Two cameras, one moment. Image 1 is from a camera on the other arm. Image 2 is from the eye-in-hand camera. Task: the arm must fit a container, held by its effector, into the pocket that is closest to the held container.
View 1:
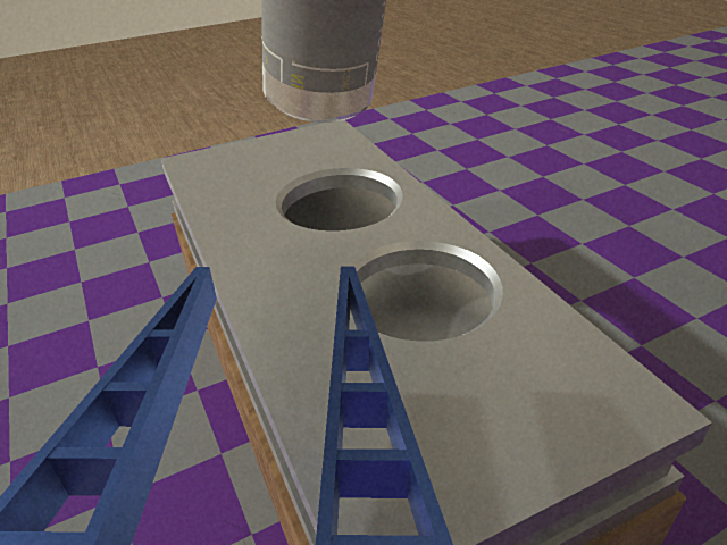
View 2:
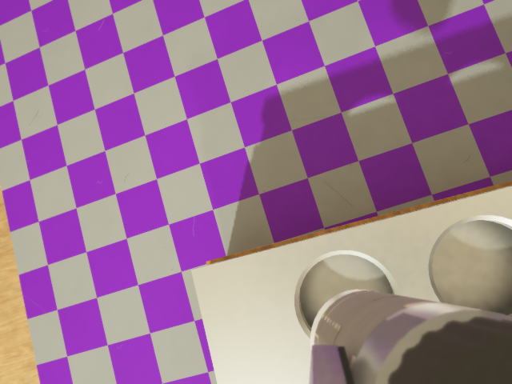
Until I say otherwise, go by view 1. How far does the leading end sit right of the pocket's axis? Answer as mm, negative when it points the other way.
-4.6

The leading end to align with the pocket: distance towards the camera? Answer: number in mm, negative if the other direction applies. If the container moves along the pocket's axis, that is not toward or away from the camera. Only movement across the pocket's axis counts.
-4.0

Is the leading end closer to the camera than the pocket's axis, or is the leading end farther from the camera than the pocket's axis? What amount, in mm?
Closer, 4.0 mm

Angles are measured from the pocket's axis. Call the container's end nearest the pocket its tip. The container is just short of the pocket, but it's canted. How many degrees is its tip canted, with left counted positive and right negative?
+8°

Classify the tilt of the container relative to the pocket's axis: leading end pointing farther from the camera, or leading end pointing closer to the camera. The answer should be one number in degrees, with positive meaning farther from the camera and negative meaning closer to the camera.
10

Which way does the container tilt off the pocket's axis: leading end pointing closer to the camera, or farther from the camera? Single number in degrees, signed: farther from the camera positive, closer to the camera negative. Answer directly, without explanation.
10
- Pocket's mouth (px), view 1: (339, 196)
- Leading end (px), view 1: (317, 96)
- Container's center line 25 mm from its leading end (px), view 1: (322, 19)
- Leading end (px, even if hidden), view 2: (360, 341)
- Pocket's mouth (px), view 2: (346, 302)
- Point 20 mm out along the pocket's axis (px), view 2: (348, 313)
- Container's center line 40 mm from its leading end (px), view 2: (404, 373)
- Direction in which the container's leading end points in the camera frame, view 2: [0.02, 0.21, 0.98]
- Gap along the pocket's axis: 40.0 mm
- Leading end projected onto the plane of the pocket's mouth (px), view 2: (354, 314)
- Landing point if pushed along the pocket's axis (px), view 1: (327, 202)
